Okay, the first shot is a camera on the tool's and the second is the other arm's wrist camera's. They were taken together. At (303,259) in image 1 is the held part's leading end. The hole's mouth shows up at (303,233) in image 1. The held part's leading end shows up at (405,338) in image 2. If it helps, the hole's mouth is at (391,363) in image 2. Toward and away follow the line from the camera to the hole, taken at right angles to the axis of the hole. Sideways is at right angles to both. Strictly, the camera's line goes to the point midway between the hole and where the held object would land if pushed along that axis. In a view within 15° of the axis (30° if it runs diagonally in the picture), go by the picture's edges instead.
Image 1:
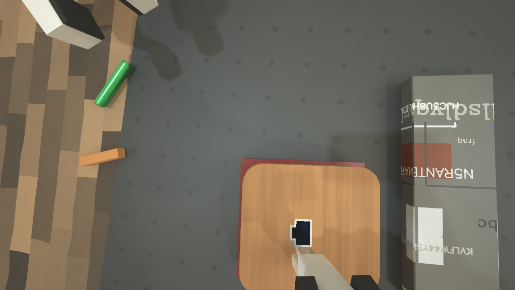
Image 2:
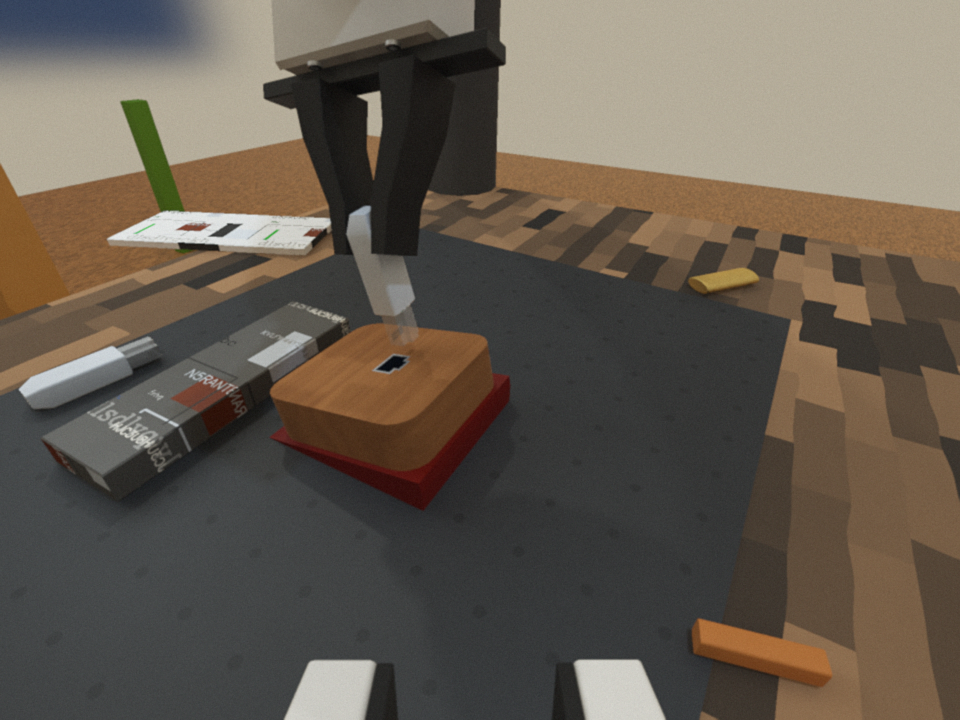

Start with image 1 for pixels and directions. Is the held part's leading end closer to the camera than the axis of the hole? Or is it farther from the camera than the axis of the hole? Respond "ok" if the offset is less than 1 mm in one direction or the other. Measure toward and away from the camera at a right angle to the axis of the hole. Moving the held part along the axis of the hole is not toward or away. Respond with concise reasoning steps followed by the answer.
Image 1: leading end at (303,259), hole at (303,233)
Image 2: leading end at (405,338), hole at (391,363)
Let g be the gap along the axis, d the offset away from image 1's camera, and s the offset to the right in image 1
s ≈ -6.5 mm
In image 1 it looks 9.6 mm out along the axis: 0.38 g + 0.92 d + 0.06 s = 9.6
In image 2 it looks 8.7 mm out along the axis: 0.89 g + 0.45 d + 0.1 s = 8.7
Solving: g = 6.3 mm, d = 8.2 mm
So: Farther
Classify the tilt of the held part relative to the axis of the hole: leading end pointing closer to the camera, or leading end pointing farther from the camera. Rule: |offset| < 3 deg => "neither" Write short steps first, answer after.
If it were straight, the held part would be seen about 27° from end-on
It's seen about 23° from end-on
Its back end leans 27 - 23 = 4° closer to the camera, so its leading end points farther from the camera
So: Farther
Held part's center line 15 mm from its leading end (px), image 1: (311,272)
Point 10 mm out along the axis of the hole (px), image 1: (307,240)
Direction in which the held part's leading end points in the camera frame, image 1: [-0.02, 0.14, 0.99]
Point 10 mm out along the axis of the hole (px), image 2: (385,342)
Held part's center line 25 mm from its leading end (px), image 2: (388,284)
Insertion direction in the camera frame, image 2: [0.15, 0.86, 0.50]
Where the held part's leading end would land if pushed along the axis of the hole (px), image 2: (408,351)
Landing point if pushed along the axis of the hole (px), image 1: (300,253)
